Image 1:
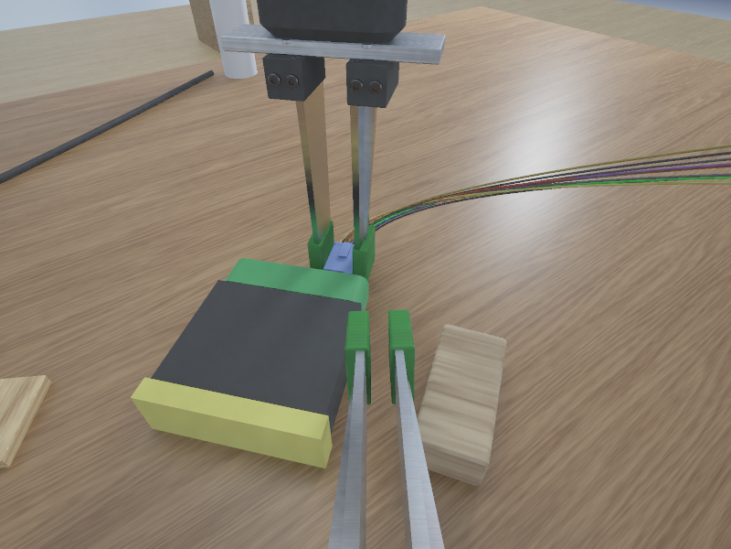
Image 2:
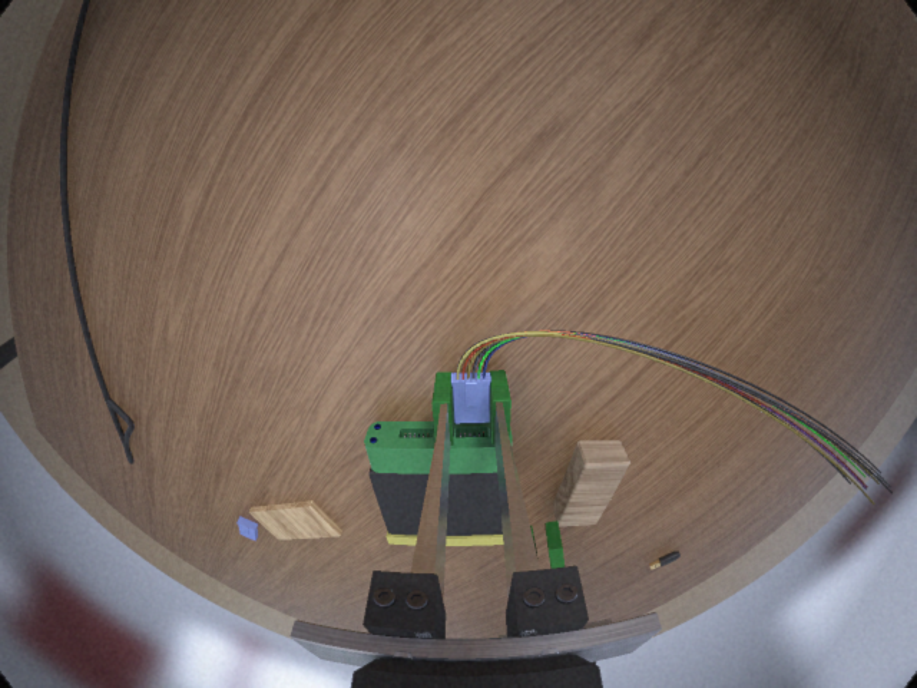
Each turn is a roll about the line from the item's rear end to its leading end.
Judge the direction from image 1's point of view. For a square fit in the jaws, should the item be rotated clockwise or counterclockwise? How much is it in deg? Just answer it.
0 degrees
